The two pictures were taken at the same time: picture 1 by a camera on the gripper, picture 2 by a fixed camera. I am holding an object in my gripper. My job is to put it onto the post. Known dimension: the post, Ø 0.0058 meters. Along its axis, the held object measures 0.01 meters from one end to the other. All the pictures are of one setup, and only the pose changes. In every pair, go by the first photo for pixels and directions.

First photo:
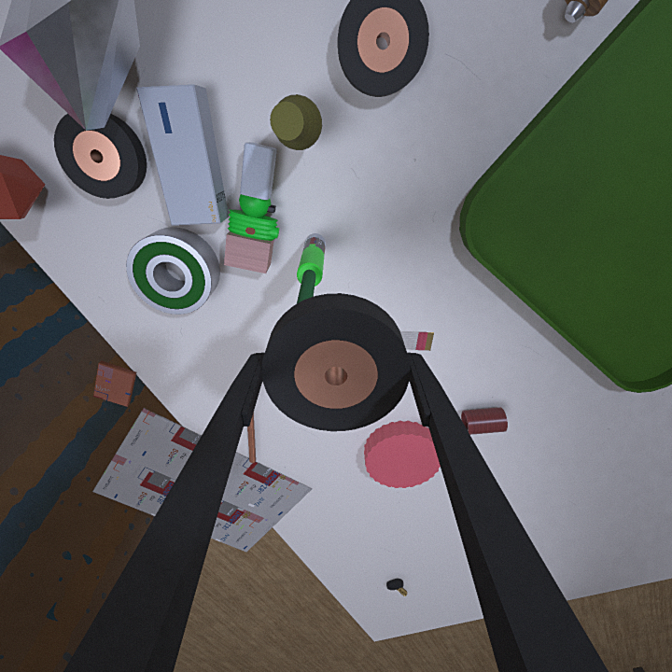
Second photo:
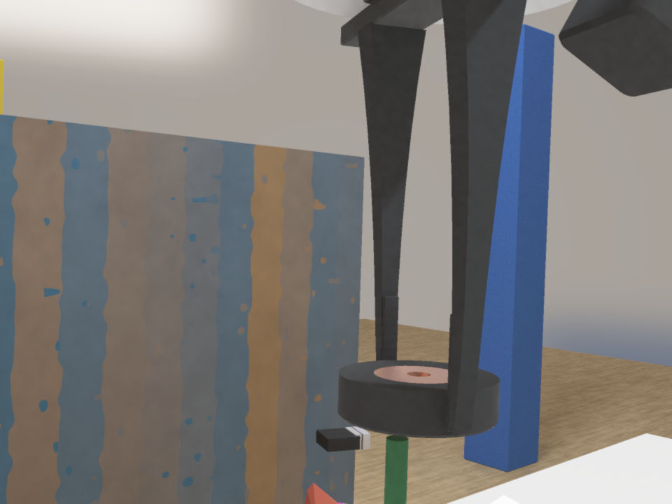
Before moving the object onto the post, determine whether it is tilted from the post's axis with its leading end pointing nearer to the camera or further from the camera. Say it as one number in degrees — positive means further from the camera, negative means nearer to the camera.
0
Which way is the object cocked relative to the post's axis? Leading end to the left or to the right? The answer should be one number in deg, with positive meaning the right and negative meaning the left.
0
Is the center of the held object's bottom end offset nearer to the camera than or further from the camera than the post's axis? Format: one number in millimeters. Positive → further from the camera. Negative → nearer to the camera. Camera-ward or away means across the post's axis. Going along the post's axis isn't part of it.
-1.3

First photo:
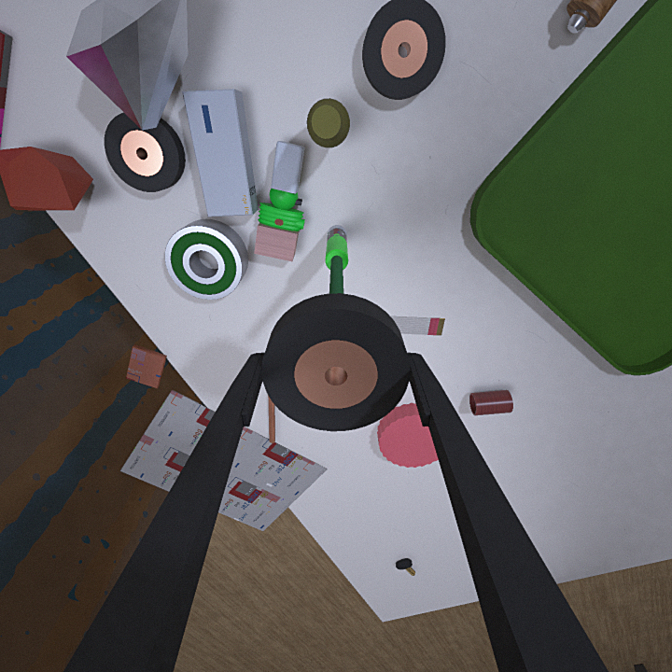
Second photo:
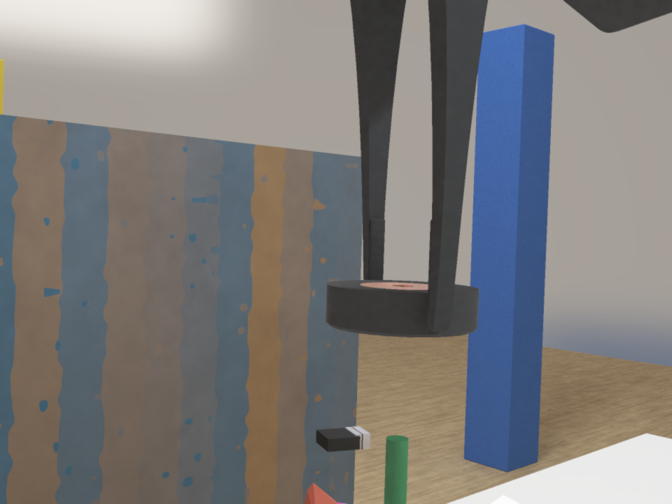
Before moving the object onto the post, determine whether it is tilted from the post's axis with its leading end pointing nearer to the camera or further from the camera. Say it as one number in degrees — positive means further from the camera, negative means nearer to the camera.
0
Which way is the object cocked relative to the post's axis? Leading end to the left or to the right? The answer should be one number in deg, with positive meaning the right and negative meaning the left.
0
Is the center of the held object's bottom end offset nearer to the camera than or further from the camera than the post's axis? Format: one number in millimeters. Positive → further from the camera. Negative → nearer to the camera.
0.0

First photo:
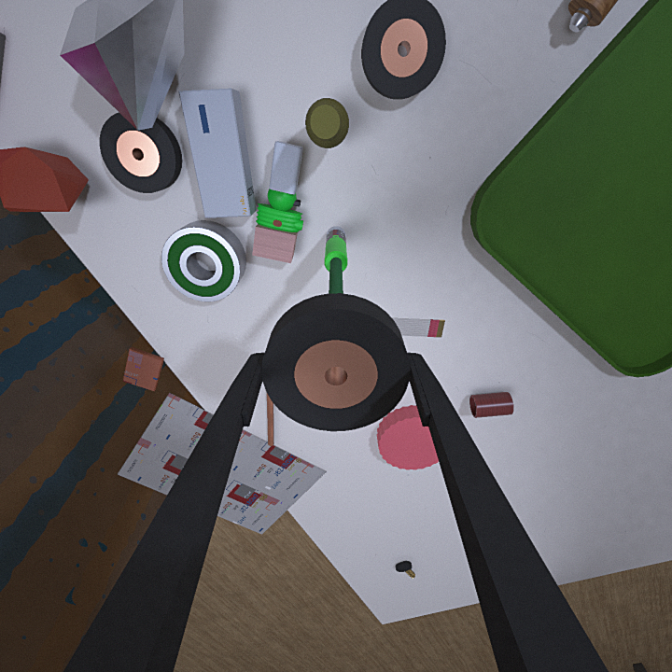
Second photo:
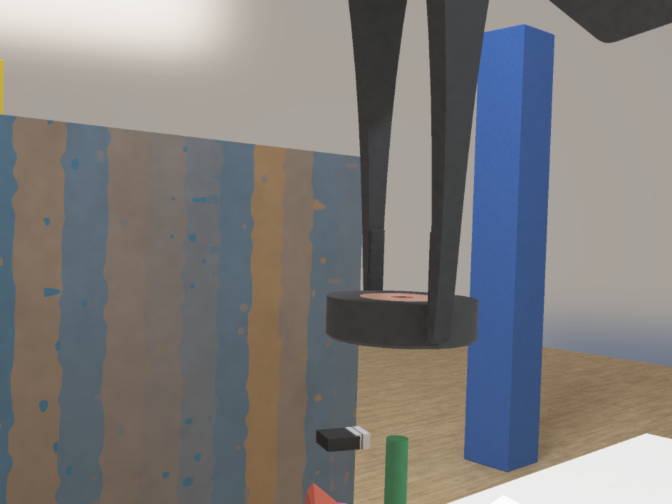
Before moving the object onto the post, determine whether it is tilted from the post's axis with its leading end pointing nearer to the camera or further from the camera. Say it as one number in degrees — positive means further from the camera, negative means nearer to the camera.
0
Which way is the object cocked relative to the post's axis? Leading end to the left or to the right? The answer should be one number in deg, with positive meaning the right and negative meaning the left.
0
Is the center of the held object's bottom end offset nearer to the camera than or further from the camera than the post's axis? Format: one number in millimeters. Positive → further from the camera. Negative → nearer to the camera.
0.0

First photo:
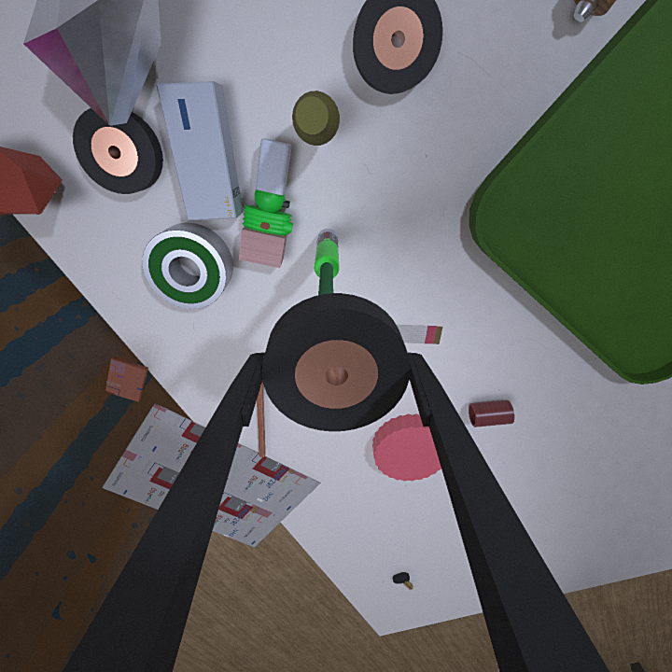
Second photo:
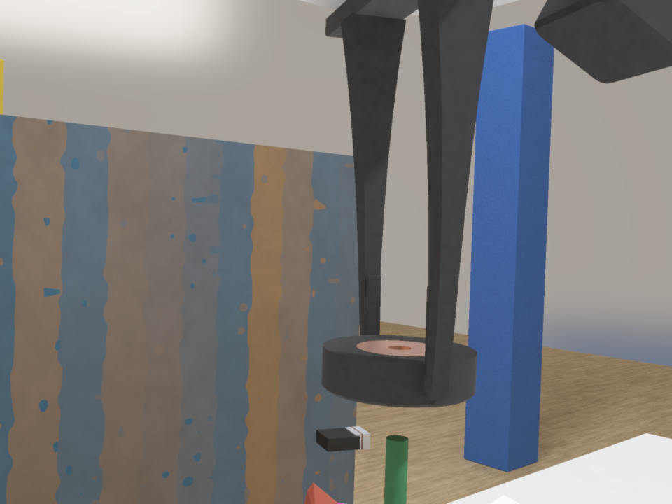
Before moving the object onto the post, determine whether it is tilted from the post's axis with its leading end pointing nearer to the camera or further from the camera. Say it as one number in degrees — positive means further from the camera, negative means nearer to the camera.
0
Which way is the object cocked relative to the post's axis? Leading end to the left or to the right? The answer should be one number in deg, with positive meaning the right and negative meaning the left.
-1
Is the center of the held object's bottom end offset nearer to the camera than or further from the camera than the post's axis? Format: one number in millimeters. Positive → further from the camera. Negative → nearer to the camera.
+1.7
